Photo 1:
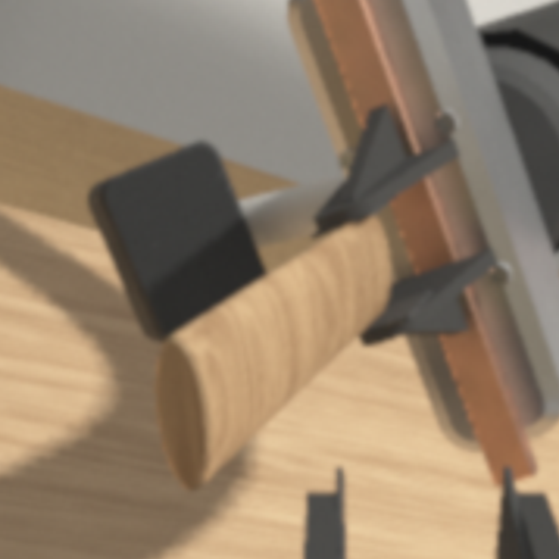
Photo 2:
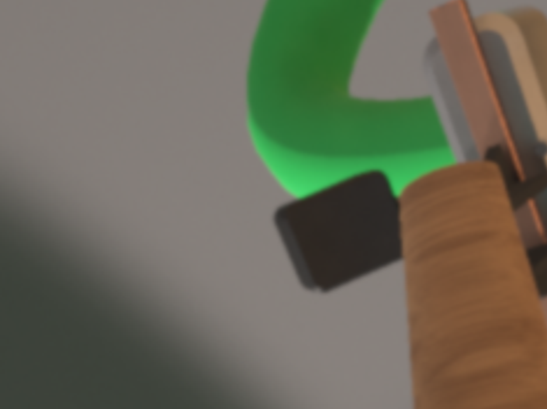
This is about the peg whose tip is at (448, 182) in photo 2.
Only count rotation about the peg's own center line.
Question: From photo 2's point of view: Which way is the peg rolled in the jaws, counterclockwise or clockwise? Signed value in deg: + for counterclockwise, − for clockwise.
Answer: 16
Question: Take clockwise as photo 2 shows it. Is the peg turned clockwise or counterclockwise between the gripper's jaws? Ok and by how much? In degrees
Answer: Counterclockwise, 16°
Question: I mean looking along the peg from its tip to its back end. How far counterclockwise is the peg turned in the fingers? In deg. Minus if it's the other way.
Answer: -16
